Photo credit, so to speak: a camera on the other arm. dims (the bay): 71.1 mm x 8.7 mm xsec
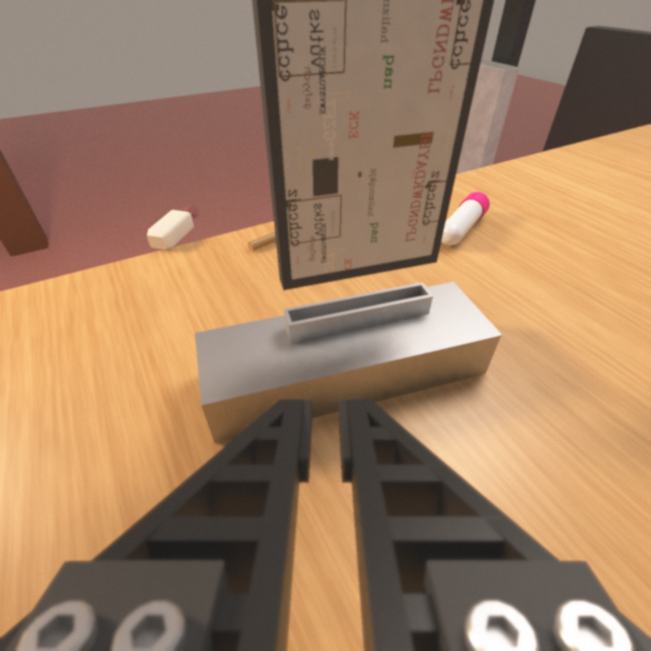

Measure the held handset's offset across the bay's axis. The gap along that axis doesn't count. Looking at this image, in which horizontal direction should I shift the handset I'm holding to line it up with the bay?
To the right.
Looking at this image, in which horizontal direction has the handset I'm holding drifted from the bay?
To the left.
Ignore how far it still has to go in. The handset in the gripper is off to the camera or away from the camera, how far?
To the camera, 9 mm.
